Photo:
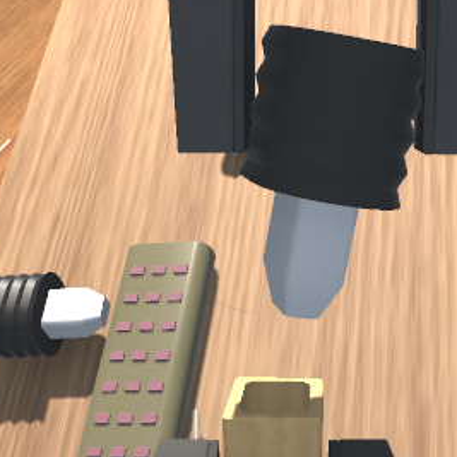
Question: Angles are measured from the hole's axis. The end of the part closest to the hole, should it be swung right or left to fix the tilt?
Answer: It should be swung right.
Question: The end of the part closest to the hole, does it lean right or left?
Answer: It leans left.
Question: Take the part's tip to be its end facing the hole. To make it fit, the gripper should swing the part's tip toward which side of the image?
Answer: Right
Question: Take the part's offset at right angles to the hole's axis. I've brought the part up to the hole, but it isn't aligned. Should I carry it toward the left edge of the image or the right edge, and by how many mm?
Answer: The left edge, 3.2 mm
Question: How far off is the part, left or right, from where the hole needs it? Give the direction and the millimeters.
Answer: 3.2 mm right
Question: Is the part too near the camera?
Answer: Yes
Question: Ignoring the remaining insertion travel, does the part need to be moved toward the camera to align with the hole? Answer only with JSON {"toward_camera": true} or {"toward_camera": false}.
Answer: {"toward_camera": false}
